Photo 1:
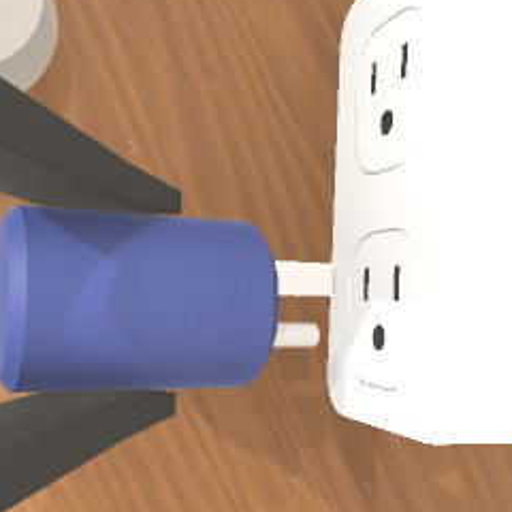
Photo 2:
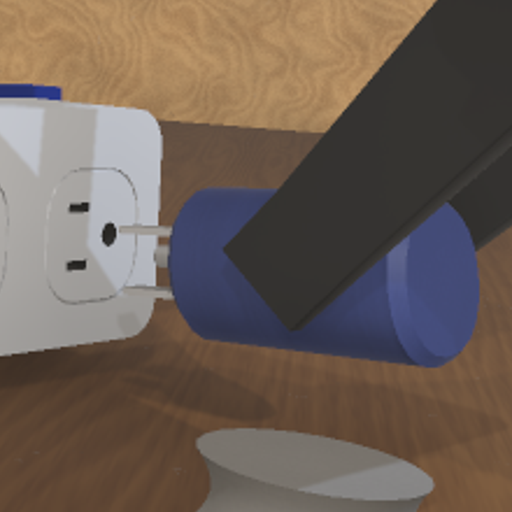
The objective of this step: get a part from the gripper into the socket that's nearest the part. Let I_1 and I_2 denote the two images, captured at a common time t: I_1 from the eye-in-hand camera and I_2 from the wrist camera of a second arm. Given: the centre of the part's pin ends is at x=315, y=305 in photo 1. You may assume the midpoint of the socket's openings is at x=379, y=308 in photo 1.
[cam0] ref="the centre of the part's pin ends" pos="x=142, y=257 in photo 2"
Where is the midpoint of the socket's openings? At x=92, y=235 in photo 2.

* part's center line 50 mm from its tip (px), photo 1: x=68, y=299
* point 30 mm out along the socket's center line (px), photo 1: x=240, y=302
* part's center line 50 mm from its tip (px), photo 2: x=377, y=275
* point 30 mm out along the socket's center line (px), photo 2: x=214, y=259
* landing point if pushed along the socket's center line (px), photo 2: x=92, y=247
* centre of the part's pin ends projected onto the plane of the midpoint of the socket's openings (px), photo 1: x=373, y=308
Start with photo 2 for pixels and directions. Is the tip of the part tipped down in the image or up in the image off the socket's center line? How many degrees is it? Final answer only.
down, 6°
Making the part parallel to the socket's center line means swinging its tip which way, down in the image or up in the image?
up
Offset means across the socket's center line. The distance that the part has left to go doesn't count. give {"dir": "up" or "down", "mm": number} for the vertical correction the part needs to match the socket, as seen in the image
{"dir": "up", "mm": 2.6}
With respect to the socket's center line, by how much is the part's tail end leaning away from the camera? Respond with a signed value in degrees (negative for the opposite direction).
0
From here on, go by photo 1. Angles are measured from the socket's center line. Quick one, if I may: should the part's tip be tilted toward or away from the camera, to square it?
Toward
